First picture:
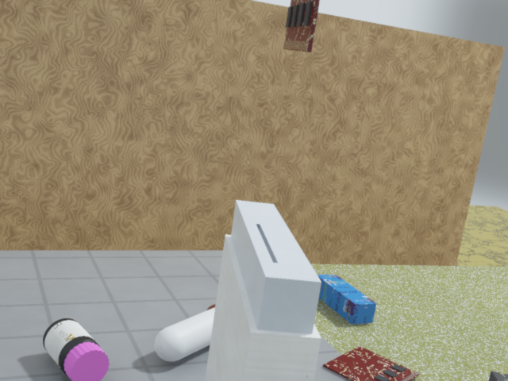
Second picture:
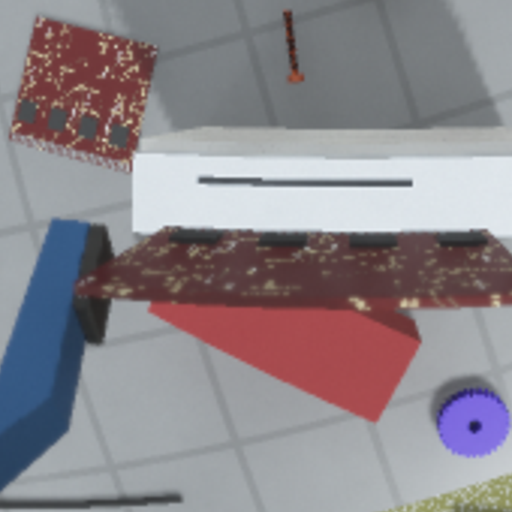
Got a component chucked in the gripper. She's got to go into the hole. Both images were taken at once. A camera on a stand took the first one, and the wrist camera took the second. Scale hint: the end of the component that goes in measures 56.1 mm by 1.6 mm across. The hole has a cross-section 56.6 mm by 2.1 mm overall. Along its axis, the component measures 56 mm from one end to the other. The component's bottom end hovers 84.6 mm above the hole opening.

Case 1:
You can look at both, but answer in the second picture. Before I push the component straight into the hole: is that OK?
Not yet. Move the component 7 mm left and 2 mm toward the top of the picture. Then push it straight in.
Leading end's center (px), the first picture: [295, 50]
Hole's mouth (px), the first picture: [265, 241]
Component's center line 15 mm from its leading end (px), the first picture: [301, 14]
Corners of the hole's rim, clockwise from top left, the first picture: [255, 223], [260, 224], [278, 262], [272, 262]
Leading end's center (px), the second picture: [325, 235]
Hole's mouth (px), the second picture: [304, 183]
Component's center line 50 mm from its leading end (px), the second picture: [310, 292]
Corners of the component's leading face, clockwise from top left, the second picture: [170, 225], [482, 229], [482, 237], [170, 234]
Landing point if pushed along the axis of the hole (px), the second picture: [333, 189]
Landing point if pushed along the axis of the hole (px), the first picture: [267, 236]

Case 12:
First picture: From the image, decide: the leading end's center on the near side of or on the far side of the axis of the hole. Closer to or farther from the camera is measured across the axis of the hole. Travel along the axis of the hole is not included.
Far side
